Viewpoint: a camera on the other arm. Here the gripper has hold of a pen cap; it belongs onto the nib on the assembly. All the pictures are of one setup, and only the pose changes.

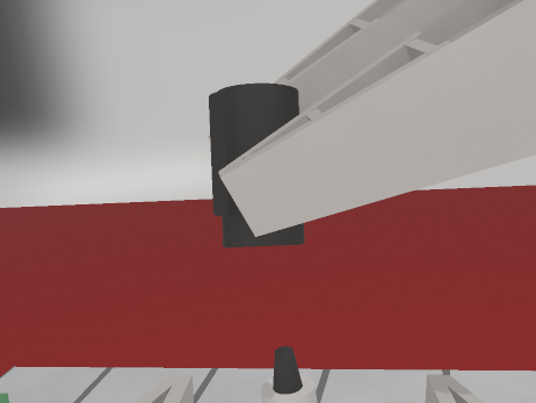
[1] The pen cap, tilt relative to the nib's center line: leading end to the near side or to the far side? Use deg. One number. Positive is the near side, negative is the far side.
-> +17
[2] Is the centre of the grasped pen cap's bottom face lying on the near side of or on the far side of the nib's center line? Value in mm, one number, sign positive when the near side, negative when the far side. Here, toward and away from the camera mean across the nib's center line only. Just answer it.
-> +0.1
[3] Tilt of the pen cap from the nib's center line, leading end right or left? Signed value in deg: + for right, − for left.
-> -4
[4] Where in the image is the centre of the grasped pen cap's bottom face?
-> (263, 246)
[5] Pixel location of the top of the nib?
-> (283, 350)
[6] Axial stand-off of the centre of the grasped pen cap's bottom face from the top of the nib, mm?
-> 25.4 mm

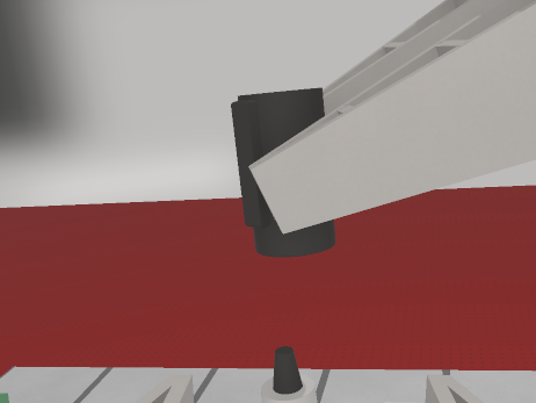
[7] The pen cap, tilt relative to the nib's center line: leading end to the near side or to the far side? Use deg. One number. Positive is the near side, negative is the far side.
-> +4
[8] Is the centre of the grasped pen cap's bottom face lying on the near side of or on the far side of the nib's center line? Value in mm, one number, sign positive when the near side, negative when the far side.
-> -0.5
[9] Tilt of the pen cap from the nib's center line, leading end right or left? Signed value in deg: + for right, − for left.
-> 0
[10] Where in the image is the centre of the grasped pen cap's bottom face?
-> (295, 246)
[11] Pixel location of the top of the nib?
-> (283, 350)
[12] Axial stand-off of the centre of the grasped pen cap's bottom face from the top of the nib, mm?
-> 24.3 mm

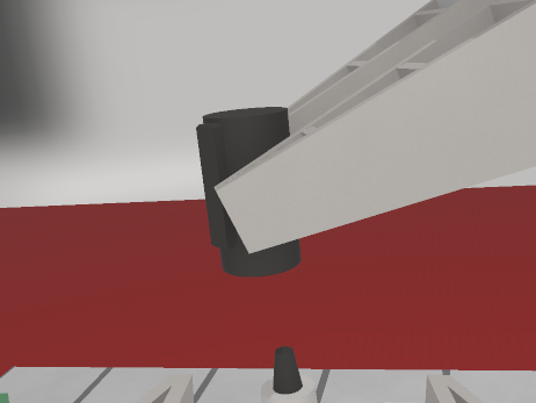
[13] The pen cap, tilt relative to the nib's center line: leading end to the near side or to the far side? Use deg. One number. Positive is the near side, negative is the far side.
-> 0
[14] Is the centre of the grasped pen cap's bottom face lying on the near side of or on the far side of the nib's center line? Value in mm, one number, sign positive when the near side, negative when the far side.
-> -2.1
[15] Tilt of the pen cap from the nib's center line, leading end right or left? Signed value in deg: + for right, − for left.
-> 0
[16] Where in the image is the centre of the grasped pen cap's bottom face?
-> (261, 263)
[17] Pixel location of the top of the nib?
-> (283, 350)
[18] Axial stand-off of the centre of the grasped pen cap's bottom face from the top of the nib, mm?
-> 20.7 mm

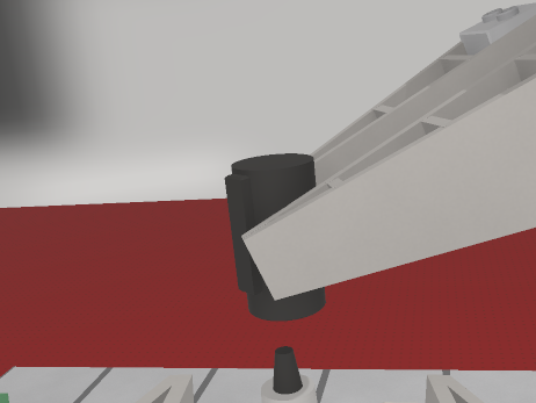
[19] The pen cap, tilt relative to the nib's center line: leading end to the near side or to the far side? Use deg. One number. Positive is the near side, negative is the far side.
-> -1
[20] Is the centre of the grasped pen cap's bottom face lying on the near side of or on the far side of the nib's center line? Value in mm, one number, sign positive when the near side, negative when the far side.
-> -2.6
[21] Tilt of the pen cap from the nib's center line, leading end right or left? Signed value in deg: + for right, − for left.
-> 0
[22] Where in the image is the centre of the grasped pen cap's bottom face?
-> (287, 305)
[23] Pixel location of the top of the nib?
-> (283, 350)
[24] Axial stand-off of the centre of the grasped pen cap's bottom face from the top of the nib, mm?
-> 9.9 mm

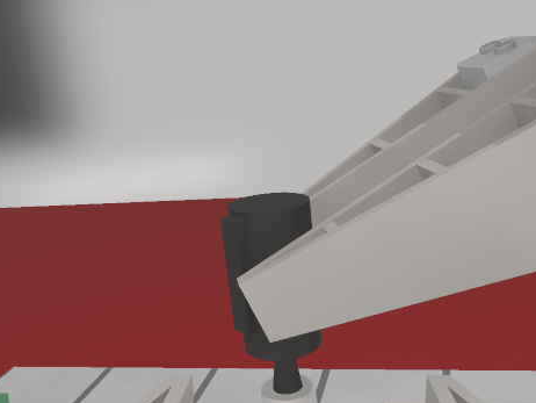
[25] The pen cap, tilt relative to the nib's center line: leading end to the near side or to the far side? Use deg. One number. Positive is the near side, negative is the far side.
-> 0
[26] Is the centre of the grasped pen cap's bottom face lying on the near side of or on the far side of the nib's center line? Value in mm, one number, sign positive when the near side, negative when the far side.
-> 0.0
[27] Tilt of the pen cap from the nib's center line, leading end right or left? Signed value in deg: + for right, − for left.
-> 0
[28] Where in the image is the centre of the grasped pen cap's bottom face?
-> (283, 343)
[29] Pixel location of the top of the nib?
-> (283, 350)
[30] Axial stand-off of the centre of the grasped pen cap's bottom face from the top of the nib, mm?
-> 1.6 mm

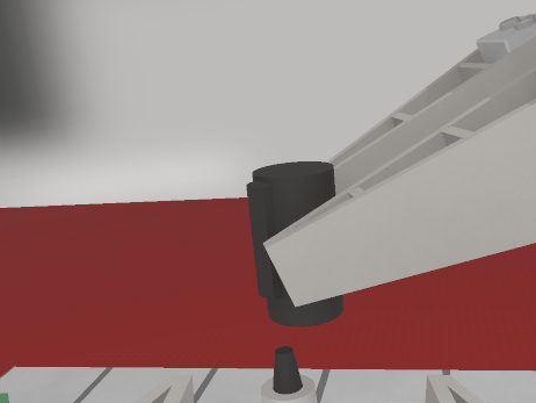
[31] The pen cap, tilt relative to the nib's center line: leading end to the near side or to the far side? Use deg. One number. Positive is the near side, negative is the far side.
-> 0
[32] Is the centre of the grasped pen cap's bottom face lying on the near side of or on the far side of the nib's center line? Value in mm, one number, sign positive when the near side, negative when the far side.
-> -3.5
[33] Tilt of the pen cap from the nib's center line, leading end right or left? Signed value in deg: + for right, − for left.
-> 0
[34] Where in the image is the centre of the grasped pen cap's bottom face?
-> (306, 311)
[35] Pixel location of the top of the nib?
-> (283, 350)
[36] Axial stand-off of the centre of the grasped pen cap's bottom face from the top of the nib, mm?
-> 7.6 mm

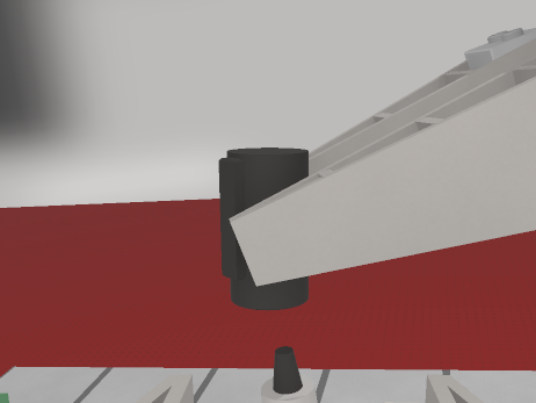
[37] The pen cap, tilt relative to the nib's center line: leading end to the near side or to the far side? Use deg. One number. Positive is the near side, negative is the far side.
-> +4
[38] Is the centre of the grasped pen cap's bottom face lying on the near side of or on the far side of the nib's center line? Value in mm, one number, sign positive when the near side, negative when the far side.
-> -2.6
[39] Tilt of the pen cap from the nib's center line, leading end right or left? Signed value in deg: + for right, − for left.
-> -5
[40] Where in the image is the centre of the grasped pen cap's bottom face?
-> (269, 298)
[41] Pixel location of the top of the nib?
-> (283, 350)
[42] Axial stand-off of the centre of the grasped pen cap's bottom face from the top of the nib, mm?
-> 12.0 mm

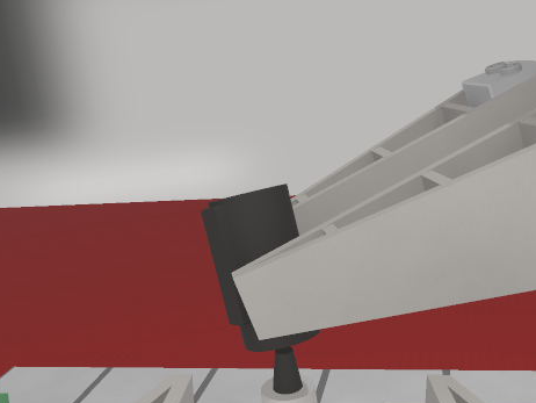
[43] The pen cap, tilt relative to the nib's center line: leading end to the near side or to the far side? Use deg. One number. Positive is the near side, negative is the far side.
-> +11
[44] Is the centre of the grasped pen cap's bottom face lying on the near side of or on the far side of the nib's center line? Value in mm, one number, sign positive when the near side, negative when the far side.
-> +2.3
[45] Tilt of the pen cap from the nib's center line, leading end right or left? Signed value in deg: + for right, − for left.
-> +8
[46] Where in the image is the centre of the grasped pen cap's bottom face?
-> (283, 338)
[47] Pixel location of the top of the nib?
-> (283, 350)
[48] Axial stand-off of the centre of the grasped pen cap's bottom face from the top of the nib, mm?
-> 4.0 mm
